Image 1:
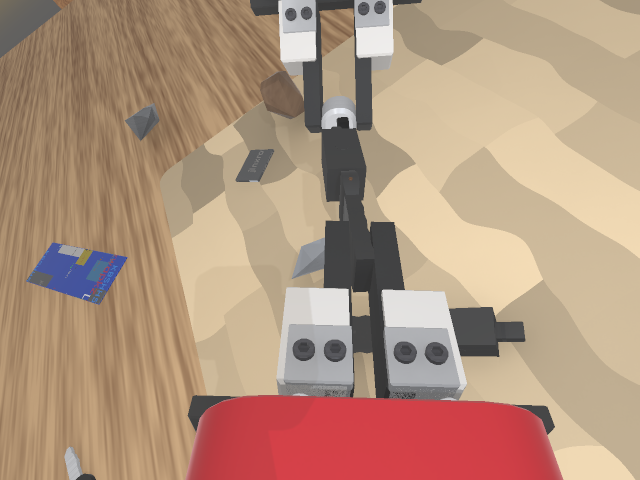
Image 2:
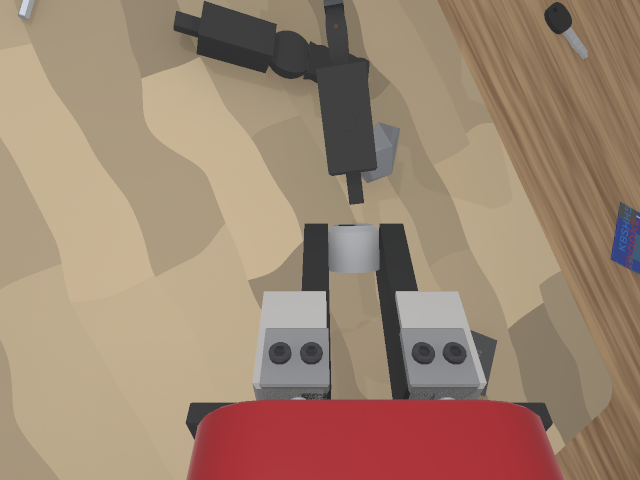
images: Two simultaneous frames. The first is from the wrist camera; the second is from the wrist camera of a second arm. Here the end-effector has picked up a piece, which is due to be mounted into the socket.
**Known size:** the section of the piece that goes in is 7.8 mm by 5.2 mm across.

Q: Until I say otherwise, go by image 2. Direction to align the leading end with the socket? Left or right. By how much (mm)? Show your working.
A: Leading end at (356, 203), socket at (346, 225)
Gap along the axis ≈ 7.6 mm
Pushed straight in, it lands at (357, 224)
Its miss has a component of 10.3 px right
Scale that way ≈ 2.78 px/mm
Offset = 10.3 / 2.78 = 3.7 mm
Answer: Left, 3.7 mm
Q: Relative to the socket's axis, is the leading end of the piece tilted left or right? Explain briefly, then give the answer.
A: Leading end at (356, 203)
50 mm back along its center line: (340, 60)
If it were straight, that would be at (353, 59)
The difference has a component of 13.4 px left
At about 2.89 px/mm, that's 13.4 / 2.89 = 4.6 mm
Its tail end leans asin(4.6 / 50) = 5° that way, so its leading end points right
Answer: Right
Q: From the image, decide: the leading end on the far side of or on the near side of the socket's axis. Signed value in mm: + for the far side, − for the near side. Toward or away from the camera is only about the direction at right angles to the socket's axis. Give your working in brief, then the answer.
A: Image 2: leading end at (356, 203), socket at (346, 225)
Image 1: leading end at (335, 133), socket at (343, 124)
Let g be the gap along the axis, d the offset away from image 2's camera, and s the offset to the right in image 2
s ≈ 3.7 mm
In image 2 it looks 7.6 mm out along the axis: 1.0 g + 0.06 d = 7.6
In image 1 it looks 3.9 mm out along the axis: 0.47 g + 0.88 d - 0.05 s = 3.9
Solving: g = 7.6 mm, d = 0.6 mm
Answer: +0.6
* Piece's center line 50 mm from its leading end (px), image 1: (347, 191)
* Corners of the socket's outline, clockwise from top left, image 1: (336, 117), (348, 116), (349, 131), (337, 133)
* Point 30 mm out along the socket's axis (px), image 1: (343, 155)
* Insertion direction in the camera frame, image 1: [0.03, -0.69, 0.72]
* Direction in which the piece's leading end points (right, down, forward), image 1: [-0.07, -0.68, 0.73]
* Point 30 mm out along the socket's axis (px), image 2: (344, 140)
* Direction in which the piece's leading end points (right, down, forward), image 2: [0.12, 0.99, 0.10]
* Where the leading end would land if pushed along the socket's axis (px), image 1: (335, 125)
